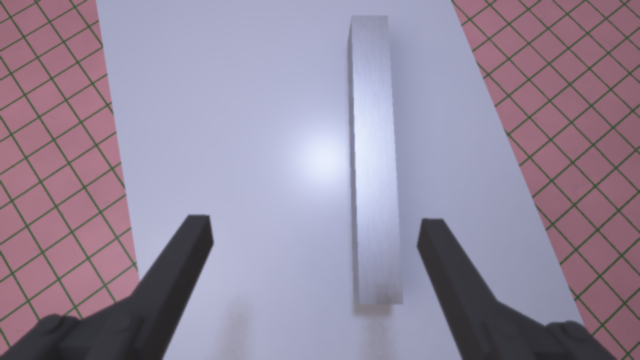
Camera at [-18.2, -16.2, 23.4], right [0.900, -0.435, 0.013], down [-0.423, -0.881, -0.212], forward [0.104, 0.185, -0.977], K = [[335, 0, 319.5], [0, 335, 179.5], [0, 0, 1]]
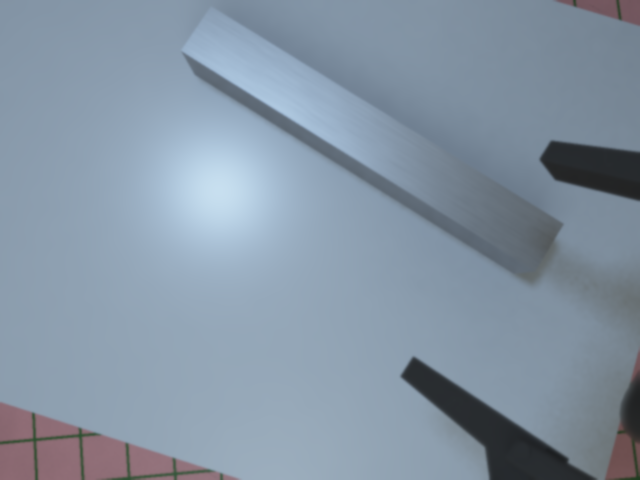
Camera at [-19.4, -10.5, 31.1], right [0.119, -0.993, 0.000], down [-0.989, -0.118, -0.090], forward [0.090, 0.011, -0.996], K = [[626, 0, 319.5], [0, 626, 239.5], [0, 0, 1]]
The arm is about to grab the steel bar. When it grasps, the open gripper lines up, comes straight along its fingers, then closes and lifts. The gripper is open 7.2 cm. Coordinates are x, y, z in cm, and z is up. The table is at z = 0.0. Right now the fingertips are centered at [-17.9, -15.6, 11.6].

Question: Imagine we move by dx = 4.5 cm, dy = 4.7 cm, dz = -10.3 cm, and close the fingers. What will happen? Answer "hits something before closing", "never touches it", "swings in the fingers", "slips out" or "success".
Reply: success

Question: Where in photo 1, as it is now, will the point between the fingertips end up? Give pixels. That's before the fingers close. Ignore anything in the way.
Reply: [345, 150]

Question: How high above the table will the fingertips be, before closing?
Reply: 1.3 cm

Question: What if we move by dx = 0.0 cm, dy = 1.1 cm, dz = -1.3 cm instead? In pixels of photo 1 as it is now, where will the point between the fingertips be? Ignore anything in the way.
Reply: [303, 207]

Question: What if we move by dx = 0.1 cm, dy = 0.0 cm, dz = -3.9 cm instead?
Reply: [318, 235]

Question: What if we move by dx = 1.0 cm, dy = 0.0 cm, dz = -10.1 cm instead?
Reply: [329, 234]

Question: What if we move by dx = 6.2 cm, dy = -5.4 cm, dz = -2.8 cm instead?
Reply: [504, 287]
